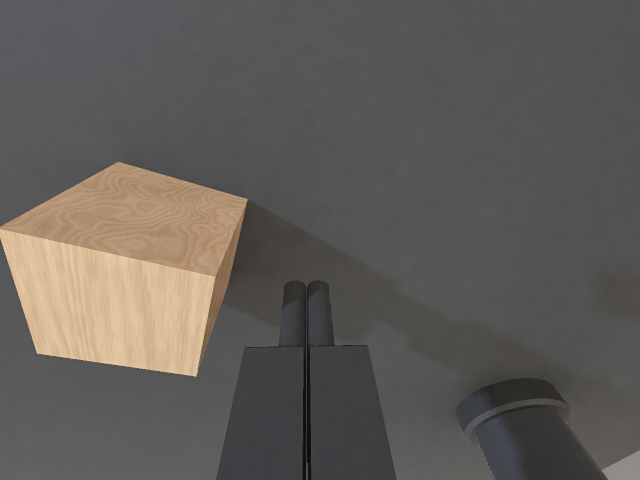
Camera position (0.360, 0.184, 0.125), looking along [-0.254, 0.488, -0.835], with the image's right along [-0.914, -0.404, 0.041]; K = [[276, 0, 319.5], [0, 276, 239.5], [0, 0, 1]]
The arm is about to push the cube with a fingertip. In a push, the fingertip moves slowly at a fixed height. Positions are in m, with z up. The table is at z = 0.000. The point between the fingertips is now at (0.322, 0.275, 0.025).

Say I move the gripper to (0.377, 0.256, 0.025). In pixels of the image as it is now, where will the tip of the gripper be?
(200, 229)

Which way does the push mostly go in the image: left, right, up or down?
left

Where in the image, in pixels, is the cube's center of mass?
(156, 266)

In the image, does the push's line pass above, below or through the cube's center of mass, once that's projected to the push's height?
Above it

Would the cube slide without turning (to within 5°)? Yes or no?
No

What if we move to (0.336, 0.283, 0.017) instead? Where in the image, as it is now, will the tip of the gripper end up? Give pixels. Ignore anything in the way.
(276, 288)
